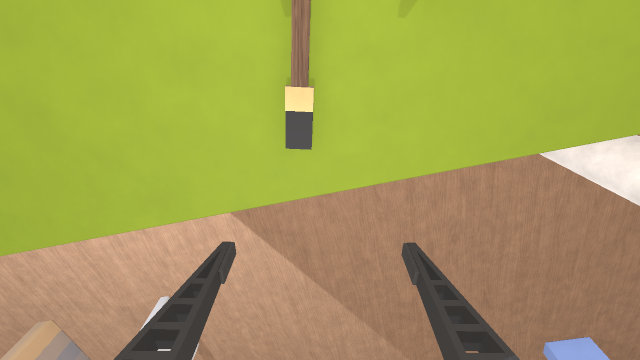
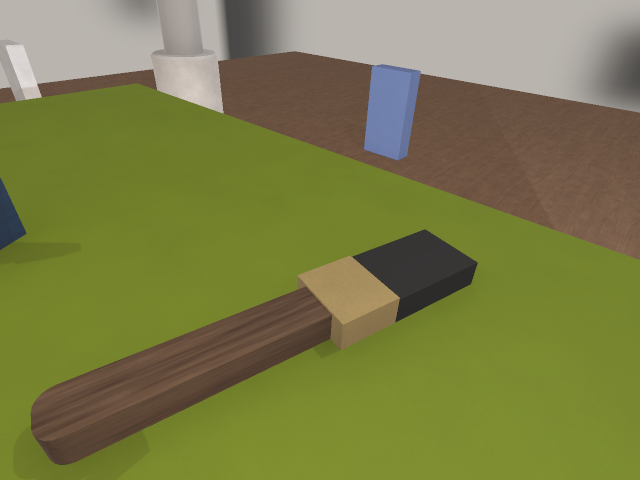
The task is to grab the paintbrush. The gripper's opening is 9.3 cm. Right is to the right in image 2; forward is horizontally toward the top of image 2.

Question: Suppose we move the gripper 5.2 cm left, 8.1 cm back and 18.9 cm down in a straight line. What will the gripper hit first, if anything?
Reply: Nothing
